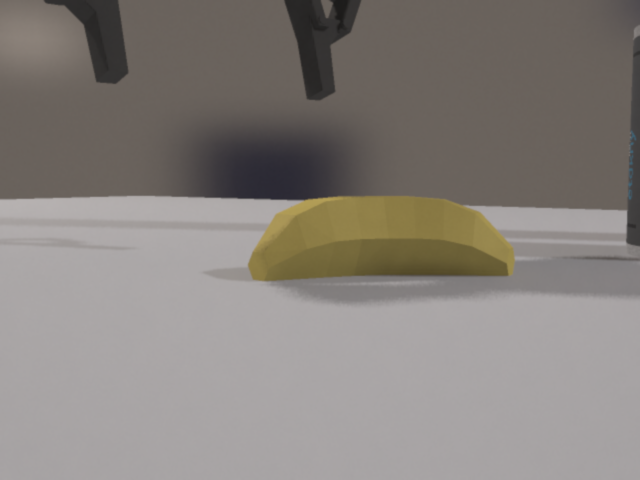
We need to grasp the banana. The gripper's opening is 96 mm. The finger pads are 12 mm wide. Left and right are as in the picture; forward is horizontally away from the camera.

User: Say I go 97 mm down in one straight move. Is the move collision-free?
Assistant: No.
